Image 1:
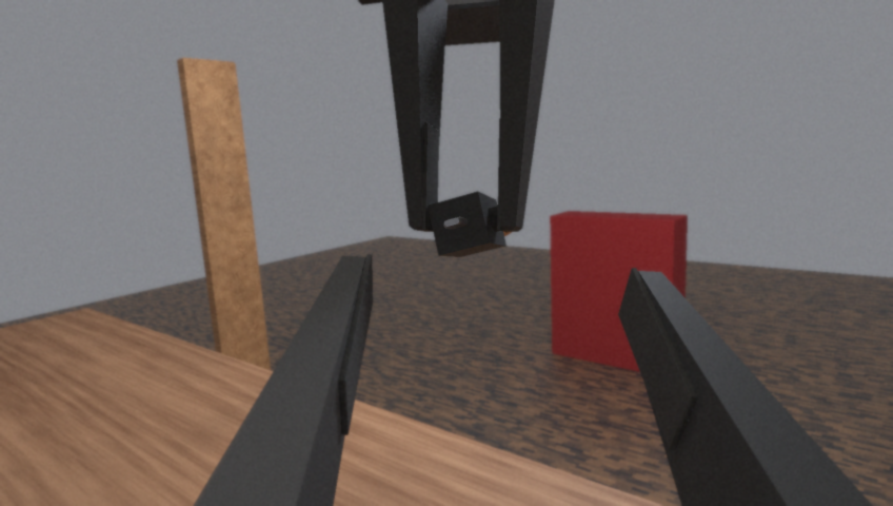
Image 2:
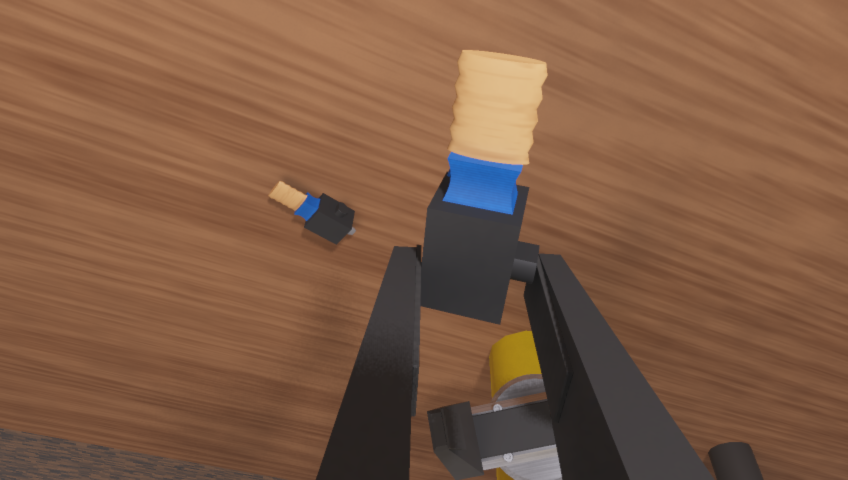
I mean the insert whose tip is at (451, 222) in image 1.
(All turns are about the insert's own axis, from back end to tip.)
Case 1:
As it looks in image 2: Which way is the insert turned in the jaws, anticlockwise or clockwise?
clockwise
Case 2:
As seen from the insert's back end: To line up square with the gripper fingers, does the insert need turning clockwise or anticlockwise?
anticlockwise
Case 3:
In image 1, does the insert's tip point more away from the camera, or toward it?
toward
